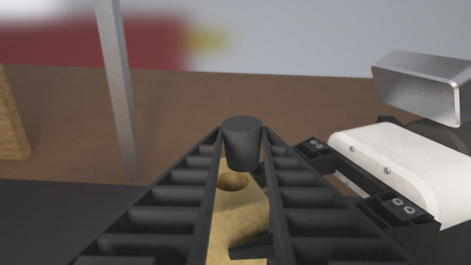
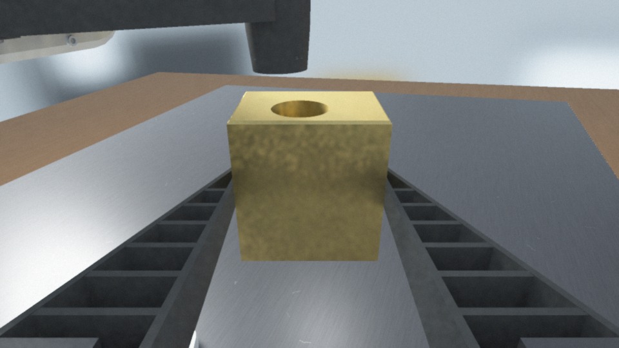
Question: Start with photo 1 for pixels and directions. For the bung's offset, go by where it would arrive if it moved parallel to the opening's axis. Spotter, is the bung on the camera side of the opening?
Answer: Yes

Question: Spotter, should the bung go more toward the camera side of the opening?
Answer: No

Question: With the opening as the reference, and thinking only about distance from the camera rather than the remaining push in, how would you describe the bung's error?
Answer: Closer to the camera than the target

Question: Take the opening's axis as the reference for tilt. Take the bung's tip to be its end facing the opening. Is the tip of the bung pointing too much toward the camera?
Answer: No

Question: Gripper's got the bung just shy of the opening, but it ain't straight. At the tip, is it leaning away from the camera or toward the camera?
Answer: Away

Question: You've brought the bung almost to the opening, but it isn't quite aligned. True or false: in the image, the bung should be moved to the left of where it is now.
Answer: True

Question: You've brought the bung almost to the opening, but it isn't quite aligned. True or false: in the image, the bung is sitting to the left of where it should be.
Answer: False
